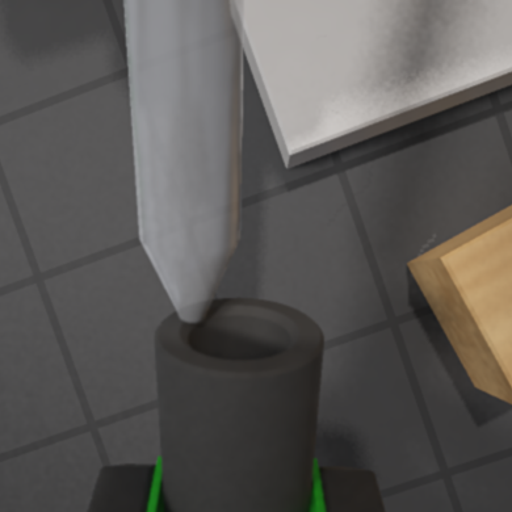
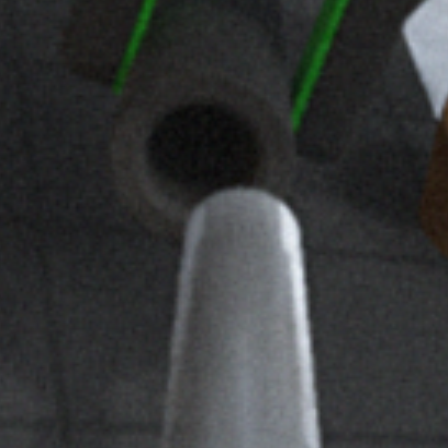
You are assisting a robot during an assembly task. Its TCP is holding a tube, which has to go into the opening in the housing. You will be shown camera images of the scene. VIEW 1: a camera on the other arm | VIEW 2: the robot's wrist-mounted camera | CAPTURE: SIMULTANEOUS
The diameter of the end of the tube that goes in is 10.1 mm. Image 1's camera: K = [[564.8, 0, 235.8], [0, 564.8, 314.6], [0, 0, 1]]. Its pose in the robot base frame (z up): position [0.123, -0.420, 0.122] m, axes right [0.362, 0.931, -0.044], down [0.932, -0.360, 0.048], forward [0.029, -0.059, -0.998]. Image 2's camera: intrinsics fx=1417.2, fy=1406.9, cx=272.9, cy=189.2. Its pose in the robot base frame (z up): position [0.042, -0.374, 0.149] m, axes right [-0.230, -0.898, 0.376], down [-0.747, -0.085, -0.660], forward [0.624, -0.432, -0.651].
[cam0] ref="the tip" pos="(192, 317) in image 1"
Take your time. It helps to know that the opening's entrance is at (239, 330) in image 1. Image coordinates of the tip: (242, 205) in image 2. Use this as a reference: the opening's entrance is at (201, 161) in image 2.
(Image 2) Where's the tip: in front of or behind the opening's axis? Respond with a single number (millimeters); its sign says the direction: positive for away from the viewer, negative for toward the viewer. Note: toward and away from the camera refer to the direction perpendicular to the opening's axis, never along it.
4.1
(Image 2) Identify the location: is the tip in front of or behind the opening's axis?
behind
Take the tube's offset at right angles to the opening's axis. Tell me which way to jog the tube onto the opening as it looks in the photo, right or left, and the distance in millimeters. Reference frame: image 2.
Left, 4.0 millimeters
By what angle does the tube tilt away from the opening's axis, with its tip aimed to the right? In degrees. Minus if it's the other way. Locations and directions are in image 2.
0
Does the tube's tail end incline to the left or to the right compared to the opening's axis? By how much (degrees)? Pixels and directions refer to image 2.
0°
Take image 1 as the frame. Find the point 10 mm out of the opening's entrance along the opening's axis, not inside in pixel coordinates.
(240, 237)
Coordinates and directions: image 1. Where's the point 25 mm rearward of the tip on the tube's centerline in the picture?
(185, 61)
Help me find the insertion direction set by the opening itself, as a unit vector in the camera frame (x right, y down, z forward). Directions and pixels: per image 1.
[-0.01, 0.90, 0.43]
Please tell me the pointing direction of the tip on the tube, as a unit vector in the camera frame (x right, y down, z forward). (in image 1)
[-0.01, 0.90, 0.43]
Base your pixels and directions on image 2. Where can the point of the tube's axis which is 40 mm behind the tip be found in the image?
(240, 419)
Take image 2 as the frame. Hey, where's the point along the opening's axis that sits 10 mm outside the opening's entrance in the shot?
(197, 200)
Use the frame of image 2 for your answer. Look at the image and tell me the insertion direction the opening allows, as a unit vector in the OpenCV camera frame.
[-0.02, -0.35, 0.94]
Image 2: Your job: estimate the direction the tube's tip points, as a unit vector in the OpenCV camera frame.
[-0.02, -0.35, 0.94]
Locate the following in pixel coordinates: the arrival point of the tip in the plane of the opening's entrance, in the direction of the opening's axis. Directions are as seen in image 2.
(242, 204)
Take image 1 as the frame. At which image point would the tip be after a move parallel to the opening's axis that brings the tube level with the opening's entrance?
(192, 318)
